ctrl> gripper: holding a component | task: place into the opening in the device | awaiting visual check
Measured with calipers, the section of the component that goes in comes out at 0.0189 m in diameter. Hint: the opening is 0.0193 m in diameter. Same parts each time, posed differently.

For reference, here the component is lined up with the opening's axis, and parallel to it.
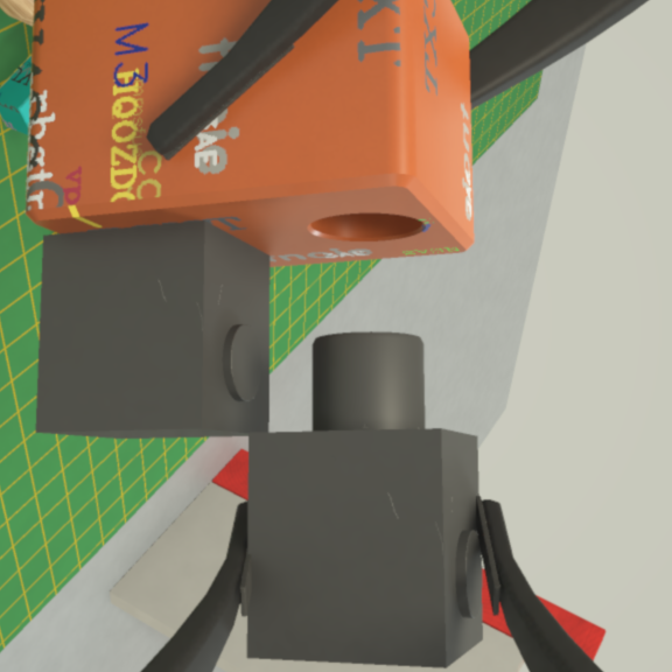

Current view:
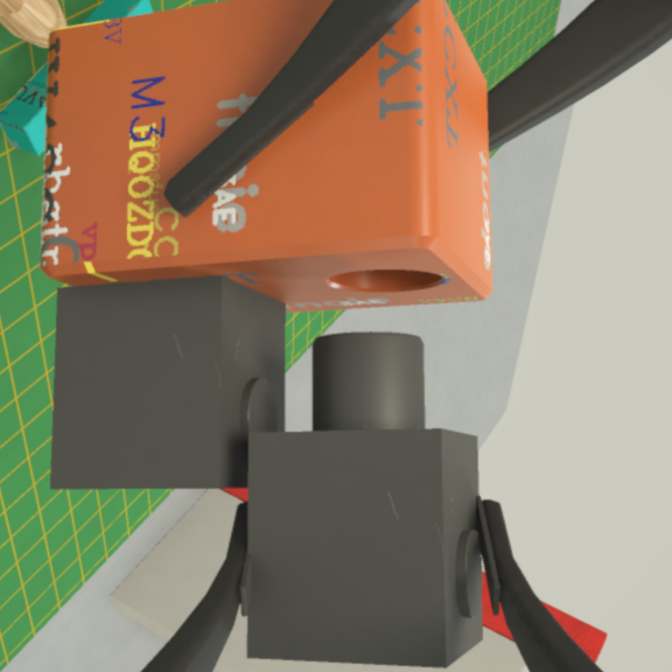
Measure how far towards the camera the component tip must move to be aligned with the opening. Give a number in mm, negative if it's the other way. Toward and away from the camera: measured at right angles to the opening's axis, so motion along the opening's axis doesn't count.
1

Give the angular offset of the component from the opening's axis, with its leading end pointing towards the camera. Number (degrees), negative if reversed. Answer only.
0

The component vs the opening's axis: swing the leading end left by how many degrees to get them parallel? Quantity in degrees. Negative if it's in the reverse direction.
0

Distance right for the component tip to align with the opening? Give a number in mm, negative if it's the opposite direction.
3

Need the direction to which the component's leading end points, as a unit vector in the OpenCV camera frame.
[-0.01, -0.99, 0.15]

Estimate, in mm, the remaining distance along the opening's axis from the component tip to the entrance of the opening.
10 mm

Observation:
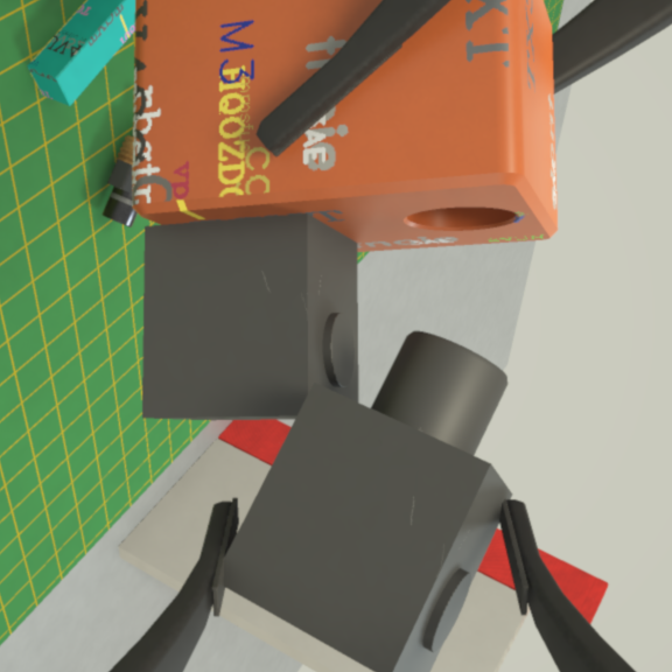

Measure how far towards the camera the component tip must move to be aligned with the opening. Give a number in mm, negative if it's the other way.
-5

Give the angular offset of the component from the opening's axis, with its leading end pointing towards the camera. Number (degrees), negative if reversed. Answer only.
-8

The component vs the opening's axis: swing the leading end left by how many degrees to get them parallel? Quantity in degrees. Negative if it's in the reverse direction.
26

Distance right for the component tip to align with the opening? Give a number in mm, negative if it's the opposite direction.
1

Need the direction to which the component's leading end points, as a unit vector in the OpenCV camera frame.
[0.45, -0.88, 0.17]

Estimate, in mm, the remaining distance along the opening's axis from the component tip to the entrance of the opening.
25 mm

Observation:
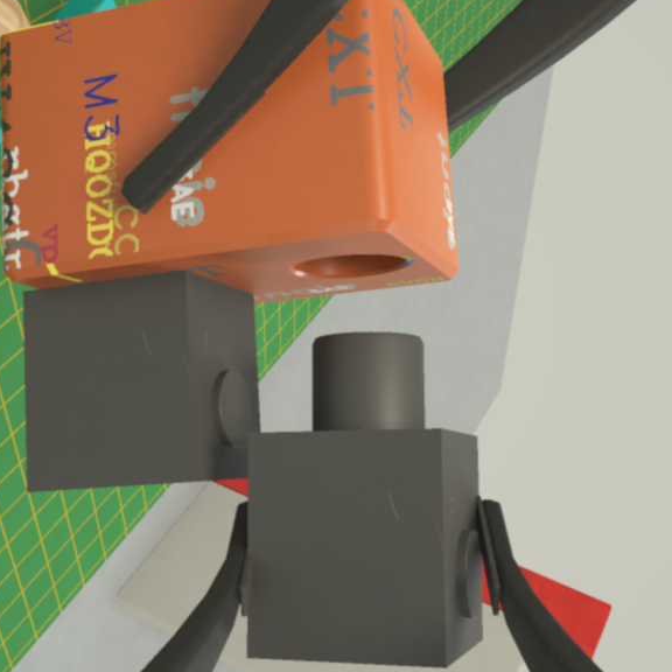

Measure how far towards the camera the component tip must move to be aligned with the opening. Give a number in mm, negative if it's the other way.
1

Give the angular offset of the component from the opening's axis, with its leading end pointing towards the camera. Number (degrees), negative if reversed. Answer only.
-1

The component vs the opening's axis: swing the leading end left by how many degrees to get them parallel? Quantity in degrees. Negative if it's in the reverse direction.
3

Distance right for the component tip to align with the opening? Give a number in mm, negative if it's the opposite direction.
-2

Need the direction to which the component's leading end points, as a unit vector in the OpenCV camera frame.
[-0.01, -0.99, 0.15]

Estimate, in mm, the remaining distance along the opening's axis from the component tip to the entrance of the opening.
13 mm

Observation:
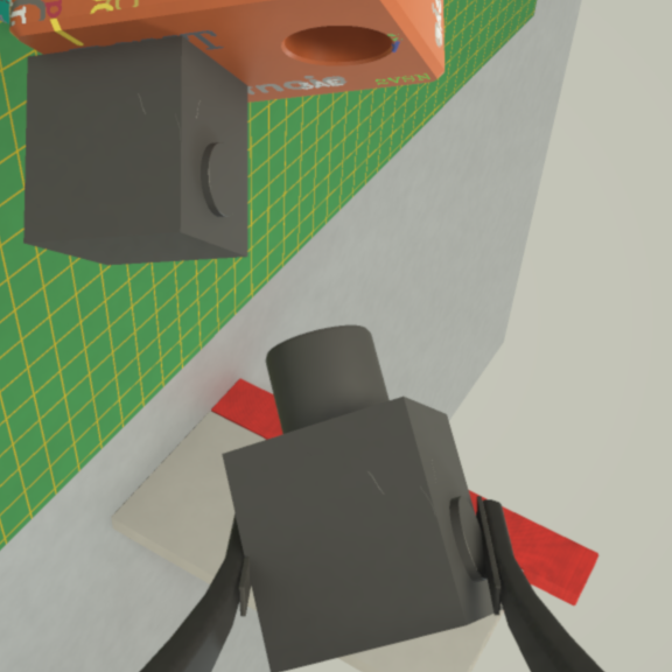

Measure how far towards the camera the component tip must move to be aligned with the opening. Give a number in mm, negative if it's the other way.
-2

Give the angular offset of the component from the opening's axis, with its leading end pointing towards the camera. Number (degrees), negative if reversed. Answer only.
-11

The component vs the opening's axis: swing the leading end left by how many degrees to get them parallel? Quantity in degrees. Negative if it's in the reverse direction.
-14

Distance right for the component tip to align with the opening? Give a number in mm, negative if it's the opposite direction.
4

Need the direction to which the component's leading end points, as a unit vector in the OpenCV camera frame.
[-0.24, -0.93, 0.27]

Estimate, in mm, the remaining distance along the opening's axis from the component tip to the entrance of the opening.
53 mm

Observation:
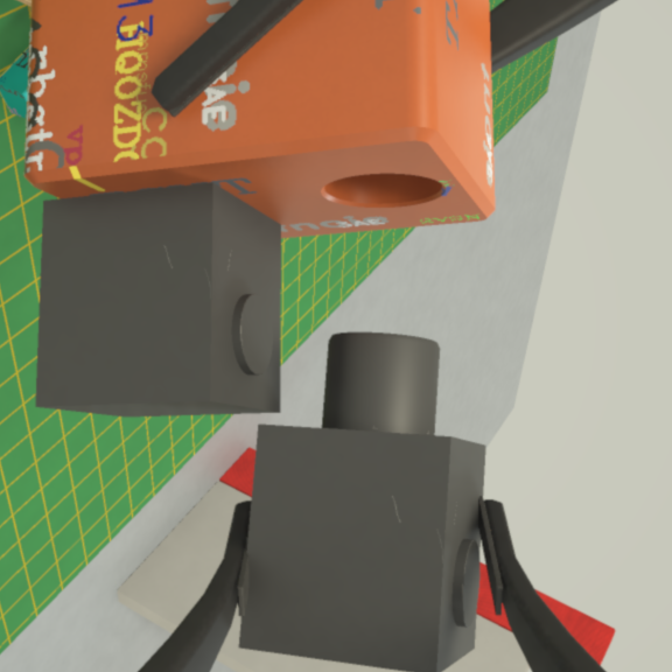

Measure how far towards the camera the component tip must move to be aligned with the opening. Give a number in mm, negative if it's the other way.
9

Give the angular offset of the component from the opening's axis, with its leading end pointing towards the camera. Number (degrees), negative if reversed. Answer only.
1

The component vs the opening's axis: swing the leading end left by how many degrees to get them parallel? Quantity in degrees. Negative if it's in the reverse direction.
5

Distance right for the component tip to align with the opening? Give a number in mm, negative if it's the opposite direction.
0

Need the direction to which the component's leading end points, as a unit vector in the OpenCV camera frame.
[0.08, -0.99, 0.14]

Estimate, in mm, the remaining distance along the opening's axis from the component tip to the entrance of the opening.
23 mm

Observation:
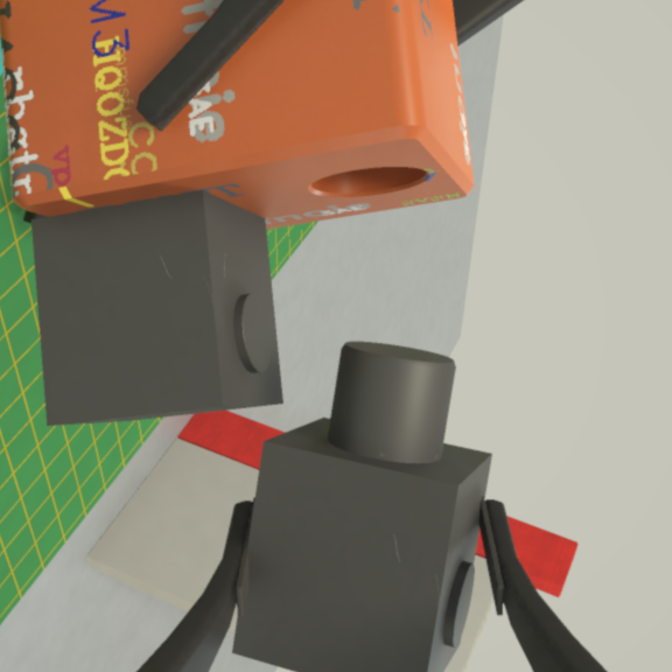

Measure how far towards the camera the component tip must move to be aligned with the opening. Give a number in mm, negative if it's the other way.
-1

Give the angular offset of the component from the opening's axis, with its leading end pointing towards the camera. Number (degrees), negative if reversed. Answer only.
10

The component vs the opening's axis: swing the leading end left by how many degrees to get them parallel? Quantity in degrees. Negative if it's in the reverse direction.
15

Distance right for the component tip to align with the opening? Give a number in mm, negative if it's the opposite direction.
-2

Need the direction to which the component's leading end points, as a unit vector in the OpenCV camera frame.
[0.15, -0.98, -0.09]

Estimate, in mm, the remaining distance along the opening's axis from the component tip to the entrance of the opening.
29 mm

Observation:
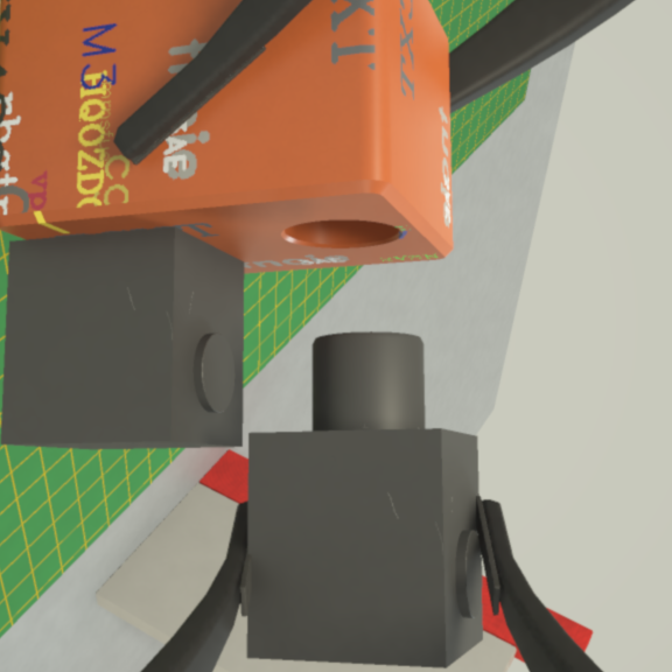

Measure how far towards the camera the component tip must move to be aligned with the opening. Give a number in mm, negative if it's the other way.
4

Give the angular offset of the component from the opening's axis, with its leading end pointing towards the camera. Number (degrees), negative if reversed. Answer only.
0

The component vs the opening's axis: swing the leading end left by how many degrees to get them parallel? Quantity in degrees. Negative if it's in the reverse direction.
0

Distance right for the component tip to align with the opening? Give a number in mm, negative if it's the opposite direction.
-4

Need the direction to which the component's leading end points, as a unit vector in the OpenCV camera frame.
[-0.01, -0.99, 0.15]

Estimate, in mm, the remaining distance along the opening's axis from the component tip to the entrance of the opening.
17 mm
